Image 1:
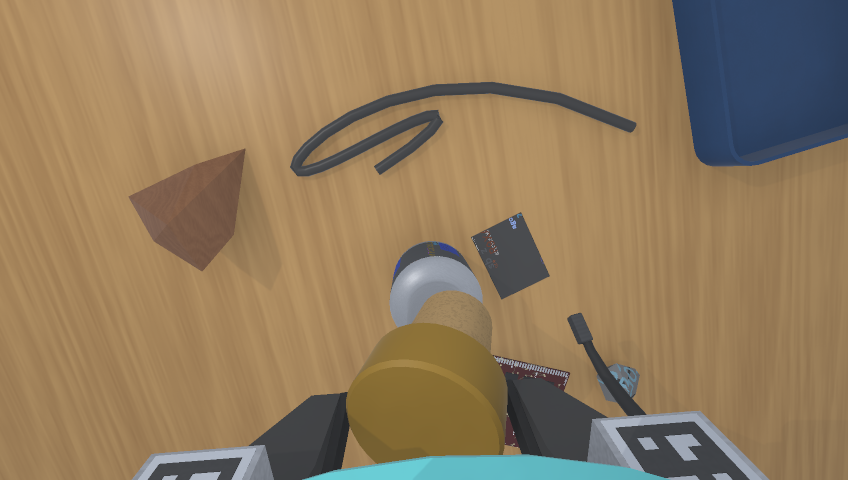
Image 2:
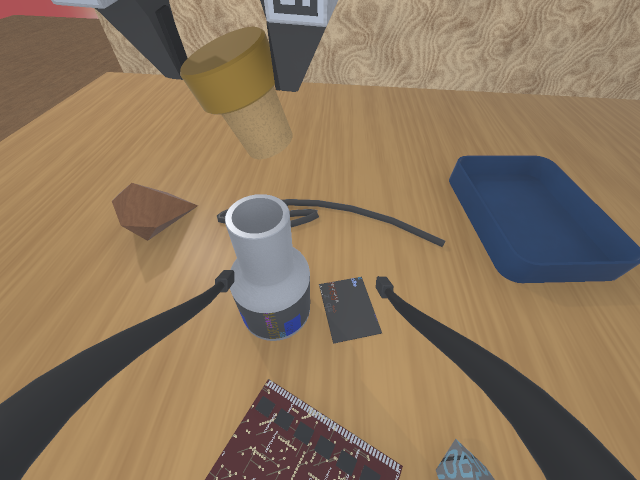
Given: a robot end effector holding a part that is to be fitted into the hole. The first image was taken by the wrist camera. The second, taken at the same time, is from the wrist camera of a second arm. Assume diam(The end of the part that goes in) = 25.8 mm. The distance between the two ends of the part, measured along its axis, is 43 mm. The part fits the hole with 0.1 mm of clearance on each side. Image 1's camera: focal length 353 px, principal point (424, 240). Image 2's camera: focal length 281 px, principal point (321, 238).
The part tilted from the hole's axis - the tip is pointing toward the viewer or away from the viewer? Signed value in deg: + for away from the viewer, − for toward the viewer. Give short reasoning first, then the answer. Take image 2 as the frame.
If it were straight, the part would be seen about 60° from end-on
It's seen about 60° from end-on
Its rear end leans 60 - 60 = 0°
Answer: 0
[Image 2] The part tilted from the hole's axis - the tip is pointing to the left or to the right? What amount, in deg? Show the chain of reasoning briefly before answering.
Tip at (270, 142)
30 mm back along its center line: (238, 83)
If it were straight, that would be at (261, 77)
The difference has a component of 24.4 px to the left
At about 2.45 px/mm, that's 24.4 / 2.45 = 10.0 mm
Its rear end leans asin(10.0 / 30) = 19° that way, so its tip points to the right
Answer: right, 19°
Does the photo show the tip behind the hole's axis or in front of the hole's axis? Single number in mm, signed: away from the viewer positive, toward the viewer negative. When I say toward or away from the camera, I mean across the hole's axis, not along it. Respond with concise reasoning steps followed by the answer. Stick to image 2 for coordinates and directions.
Image 2: tip at (270, 142), hole at (257, 214)
Image 1: tip at (455, 323), hole at (445, 350)
Let g be the gap along the axis, d the offset away from image 2's camera, and s the offset to the right in image 2
s ≈ 11.9 mm
In image 2 it looks 33.8 mm out along the axis: 0.73 g + 0.69 d - 0.04 s = 33.8
In image 1 it looks -7.9 mm out along the axis: 0.48 g - 0.83 d - 0.26 s = -7.9
Solving: g = 26.8 mm, d = 21.3 mm
Answer: 21.3
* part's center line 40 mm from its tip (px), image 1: (422, 421)
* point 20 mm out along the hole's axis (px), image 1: (450, 378)
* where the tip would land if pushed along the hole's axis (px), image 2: (275, 185)
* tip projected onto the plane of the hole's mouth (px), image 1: (447, 294)
